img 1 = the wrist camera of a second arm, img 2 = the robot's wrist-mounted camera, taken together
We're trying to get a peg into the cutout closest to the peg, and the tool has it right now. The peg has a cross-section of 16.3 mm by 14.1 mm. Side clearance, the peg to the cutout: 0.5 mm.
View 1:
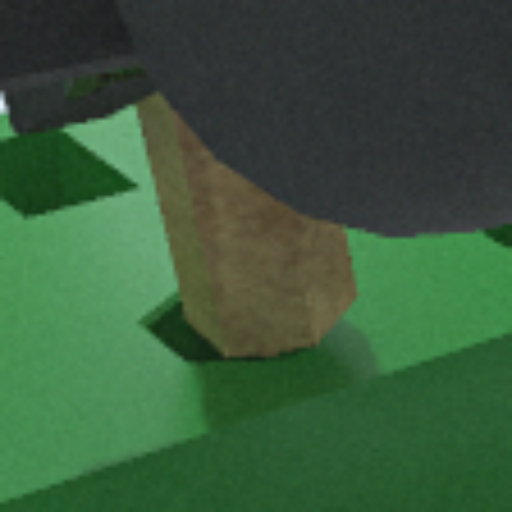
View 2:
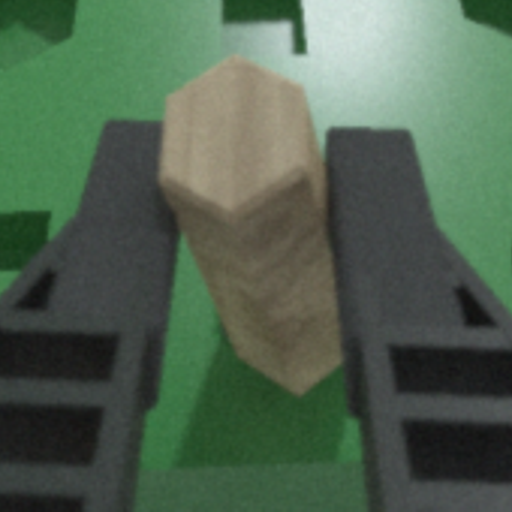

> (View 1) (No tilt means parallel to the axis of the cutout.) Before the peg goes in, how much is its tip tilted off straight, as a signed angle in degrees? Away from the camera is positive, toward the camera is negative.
+6°
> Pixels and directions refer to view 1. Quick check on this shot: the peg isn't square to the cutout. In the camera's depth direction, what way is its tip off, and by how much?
Away from the camera, 6°
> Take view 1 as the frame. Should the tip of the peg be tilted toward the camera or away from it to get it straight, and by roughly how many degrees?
Toward the camera, 6°
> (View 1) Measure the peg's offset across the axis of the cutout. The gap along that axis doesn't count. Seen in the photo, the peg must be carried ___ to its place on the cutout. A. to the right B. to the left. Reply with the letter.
B
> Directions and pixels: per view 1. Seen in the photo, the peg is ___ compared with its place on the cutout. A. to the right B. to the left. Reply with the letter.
A
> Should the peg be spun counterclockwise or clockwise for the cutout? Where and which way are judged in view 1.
Counterclockwise
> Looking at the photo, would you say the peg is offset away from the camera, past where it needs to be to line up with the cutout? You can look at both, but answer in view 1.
No
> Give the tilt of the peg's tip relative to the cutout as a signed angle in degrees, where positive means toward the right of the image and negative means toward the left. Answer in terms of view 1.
+9°
